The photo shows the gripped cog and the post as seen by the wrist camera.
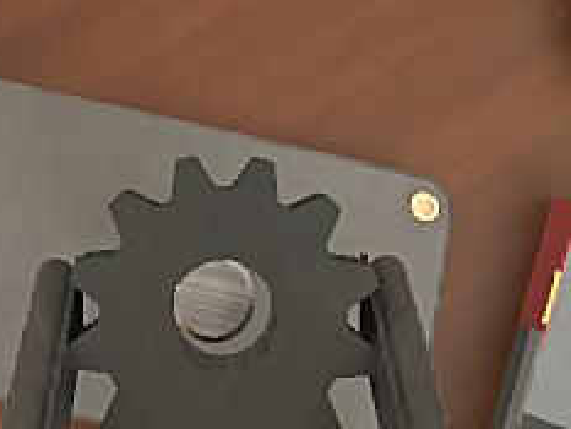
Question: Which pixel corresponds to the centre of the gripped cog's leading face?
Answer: (221, 303)

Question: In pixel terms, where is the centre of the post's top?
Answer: (213, 298)

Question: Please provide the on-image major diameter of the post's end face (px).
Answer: 76

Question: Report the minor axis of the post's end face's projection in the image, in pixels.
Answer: 71

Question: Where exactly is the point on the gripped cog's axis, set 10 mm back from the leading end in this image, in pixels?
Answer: (222, 310)

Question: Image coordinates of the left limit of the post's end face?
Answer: (177, 298)

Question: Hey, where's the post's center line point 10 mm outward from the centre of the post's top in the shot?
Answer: (217, 303)

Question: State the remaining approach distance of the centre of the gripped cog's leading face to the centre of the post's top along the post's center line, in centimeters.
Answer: Can't tell exactly from nearly end-on: about 0.00 to 1.60 cm. A look from the side would help.

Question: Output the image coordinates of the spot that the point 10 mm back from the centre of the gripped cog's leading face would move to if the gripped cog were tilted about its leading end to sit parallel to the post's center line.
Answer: (226, 309)

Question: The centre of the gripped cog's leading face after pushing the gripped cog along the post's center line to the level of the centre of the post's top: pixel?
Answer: (218, 298)

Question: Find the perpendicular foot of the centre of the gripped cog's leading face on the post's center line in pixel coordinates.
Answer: (216, 302)

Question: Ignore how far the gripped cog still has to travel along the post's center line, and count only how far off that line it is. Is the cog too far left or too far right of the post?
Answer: right

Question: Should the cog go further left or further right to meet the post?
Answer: left

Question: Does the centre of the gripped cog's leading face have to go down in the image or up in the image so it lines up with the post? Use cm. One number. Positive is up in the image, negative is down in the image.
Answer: 0.00

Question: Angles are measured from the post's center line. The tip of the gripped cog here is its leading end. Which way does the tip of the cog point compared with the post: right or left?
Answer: Right

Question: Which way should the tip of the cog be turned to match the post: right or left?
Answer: Left
